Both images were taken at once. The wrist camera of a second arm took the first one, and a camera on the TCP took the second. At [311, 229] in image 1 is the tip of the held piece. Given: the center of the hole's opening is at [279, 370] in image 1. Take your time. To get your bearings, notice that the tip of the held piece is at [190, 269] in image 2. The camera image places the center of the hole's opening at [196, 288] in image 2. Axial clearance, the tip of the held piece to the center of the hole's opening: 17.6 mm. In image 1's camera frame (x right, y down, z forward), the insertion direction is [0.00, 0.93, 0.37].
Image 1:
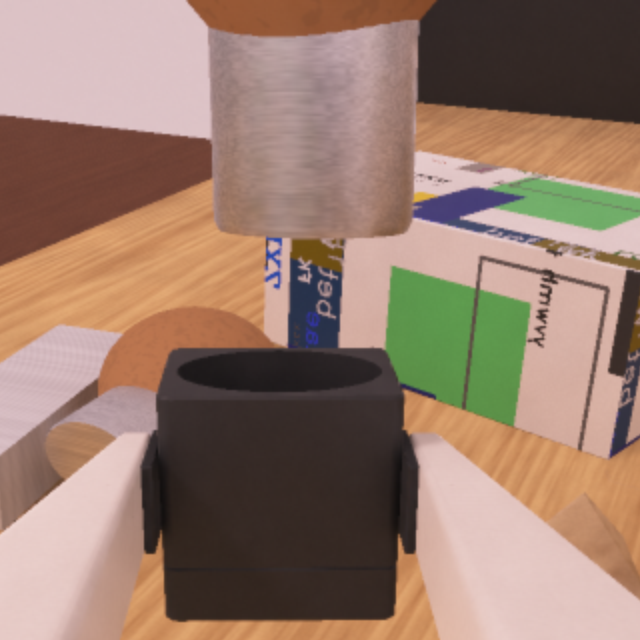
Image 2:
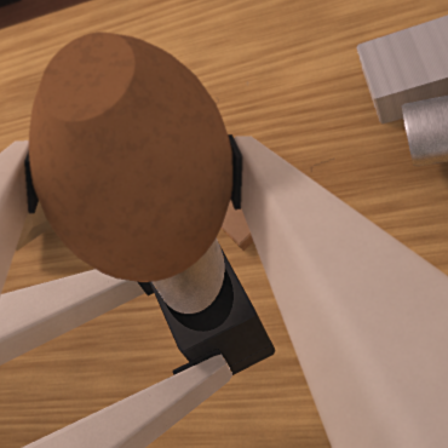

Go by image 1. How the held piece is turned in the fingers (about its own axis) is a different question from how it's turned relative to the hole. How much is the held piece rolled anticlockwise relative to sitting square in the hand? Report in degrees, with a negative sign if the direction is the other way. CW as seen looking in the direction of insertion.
0
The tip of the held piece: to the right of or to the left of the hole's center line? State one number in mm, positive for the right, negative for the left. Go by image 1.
+4
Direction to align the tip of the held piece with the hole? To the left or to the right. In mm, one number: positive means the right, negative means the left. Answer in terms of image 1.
-4
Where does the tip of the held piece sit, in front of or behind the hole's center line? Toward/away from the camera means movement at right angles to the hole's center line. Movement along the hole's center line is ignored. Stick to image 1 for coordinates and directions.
Behind
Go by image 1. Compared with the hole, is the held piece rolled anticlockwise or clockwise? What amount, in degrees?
Clockwise, 20°
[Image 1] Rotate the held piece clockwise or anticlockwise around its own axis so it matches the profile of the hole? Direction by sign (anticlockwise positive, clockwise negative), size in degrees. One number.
+20
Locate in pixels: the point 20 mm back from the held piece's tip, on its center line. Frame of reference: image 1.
[311, 57]
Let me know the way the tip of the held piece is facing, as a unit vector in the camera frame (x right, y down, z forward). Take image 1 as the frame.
[0.01, 0.94, 0.34]
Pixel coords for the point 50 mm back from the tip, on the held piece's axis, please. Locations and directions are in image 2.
[129, 154]
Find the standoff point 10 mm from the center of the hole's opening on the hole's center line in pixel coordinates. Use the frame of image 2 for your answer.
[186, 272]
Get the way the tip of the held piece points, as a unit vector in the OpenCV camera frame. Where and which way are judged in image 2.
[0.32, 0.59, 0.74]
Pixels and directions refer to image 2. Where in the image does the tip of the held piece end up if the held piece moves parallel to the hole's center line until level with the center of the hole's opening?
[207, 297]
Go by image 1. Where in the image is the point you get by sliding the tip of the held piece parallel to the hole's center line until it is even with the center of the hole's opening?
[310, 366]
